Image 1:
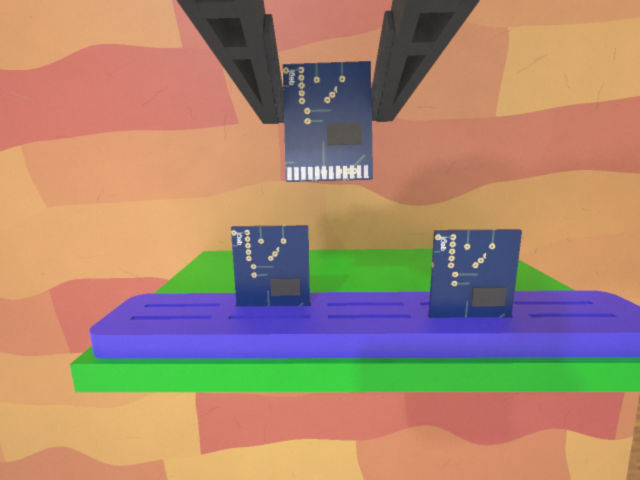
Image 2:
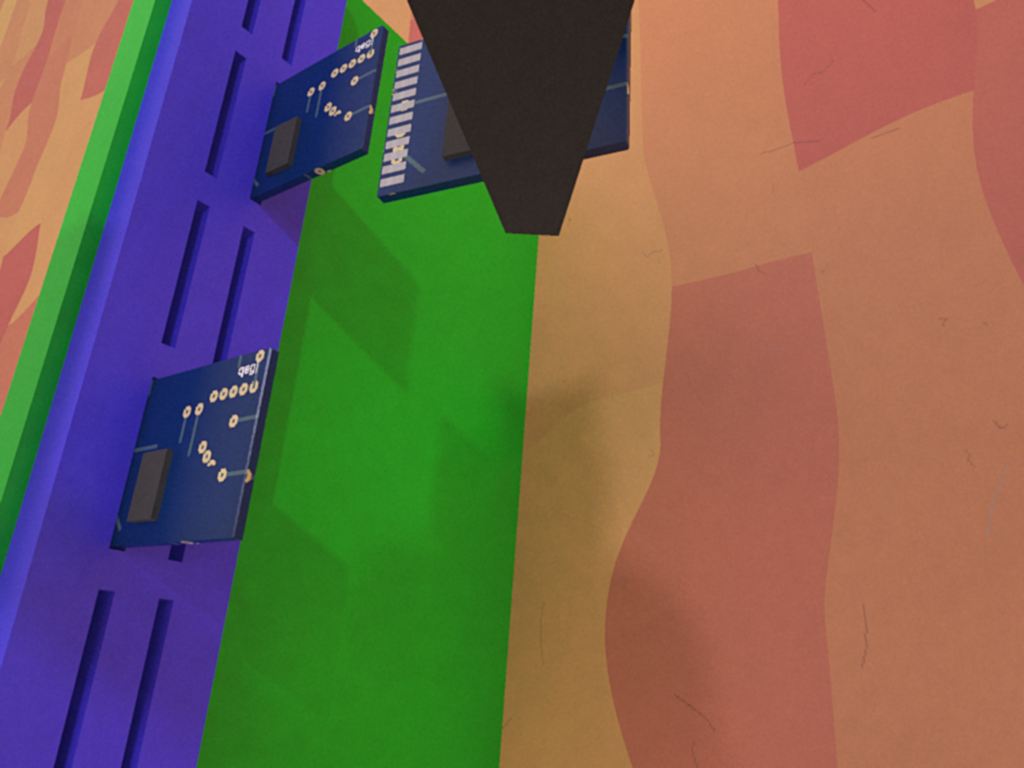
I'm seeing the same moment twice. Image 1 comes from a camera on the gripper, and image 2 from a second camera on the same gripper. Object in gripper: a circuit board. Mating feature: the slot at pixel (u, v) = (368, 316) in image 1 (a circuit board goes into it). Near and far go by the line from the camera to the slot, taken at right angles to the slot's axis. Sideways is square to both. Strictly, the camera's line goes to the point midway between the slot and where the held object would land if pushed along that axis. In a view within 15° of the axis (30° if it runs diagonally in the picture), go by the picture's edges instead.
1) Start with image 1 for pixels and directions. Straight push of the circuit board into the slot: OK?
Not yet. Swing the circuit board's rear end 12° toward the camera, pivoting on its leading end. Shift the circuit board 12.2 mm right. Then push it straight in.
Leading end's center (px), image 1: (329,180)
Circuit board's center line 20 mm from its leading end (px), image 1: (327,111)
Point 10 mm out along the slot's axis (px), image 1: (369,286)
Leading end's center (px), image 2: (390,122)
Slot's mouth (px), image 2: (186,271)
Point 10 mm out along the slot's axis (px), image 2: (224,256)
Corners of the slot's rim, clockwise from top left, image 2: (197,199), (210,206), (175,348), (161,343)
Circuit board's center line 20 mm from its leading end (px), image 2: (525,86)
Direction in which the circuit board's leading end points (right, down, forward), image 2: [-0.91, 0.09, 0.40]
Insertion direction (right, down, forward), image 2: [-0.81, 0.15, 0.57]
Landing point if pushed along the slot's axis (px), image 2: (205,208)
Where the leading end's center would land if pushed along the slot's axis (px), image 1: (330,315)
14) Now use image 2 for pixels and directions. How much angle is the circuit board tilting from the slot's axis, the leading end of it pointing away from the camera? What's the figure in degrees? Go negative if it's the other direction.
-8
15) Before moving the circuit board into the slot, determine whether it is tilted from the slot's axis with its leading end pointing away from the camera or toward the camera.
Toward
